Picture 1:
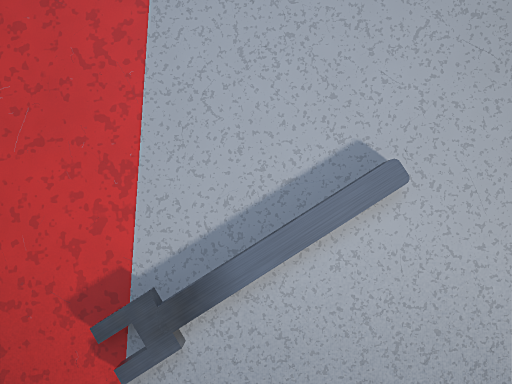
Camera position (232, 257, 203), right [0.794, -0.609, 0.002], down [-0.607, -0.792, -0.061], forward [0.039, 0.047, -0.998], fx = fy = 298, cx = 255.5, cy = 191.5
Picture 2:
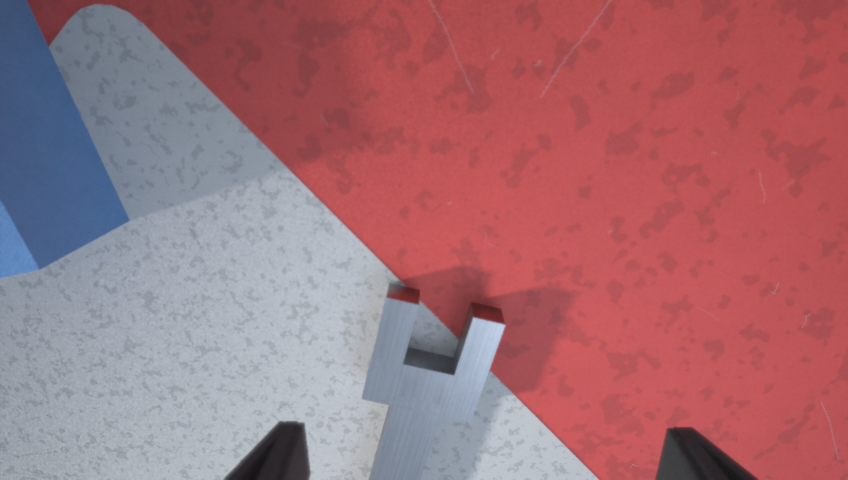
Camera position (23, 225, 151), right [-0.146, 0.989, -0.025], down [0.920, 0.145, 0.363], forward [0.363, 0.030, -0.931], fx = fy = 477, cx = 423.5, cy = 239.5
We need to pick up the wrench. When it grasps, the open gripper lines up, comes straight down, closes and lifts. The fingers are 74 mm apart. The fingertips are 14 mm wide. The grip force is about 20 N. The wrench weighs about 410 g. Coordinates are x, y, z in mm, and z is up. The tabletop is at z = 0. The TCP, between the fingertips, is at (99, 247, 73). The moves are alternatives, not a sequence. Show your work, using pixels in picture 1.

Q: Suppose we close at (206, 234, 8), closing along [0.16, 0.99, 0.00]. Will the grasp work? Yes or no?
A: Open fingertips: (218, 211) and (272, 313)
Their height above the table: 8 mm
Way in: clear.
The fingers overlap it by 3 mm from their tips.
Width at the pads: 19 mm
Once gripped, the pads press on it head-on.
Weight: about 410 g
Center of mass: (244, 267), 2 mm horizontally from the middle of where it's gripped
The pads can hold that.
Answer: Yes

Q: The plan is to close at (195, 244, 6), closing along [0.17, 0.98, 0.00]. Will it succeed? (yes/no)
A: Open fingertips: (197, 209) and (249, 311)
Their height above the table: 6 mm
Way in: clear.
The fingers overlap it by 5 mm from their tips.
Width at the pads: 18 mm
Once gripped, the pads press on it head-on.
Weight: about 410 g
Center of mass: (244, 267), 10 mm horizontally from the middle of where it's gripped
The pads can hold that.
Answer: yes

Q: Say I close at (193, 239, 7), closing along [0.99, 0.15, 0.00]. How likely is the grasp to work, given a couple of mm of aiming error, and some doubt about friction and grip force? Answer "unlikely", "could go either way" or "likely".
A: Open fingertips: (184, 310) and (263, 226)
Their height above the table: 7 mm
Way in: a finger hits the wrench at (175, 304).
Answer: unlikely

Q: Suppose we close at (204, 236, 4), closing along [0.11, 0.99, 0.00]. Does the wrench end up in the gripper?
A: Open fingertips: (212, 211) and (270, 309)
Their height above the table: 4 mm
Way in: clear.
The fingers overlap it by 7 mm from their tips.
Width at the pads: 18 mm
Once gripped, the pads press on it head-on.
Weight: about 410 g
Center of mass: (244, 267), 1 mm horizontally from the middle of where it's gripped
The pads can hold that.
Answer: Yes

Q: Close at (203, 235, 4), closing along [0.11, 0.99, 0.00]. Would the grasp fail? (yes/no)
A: Open fingertips: (212, 215) and (270, 312)
Their height above the table: 4 mm
Way in: clear.
The fingers overlap it by 7 mm from their tips.
Width at the pads: 18 mm
Once gripped, the pads press on it head-on.
Weight: about 410 g
Center of mass: (244, 267), 1 mm horizontally from the middle of where it's gripped
The pads can hold that.
Answer: no
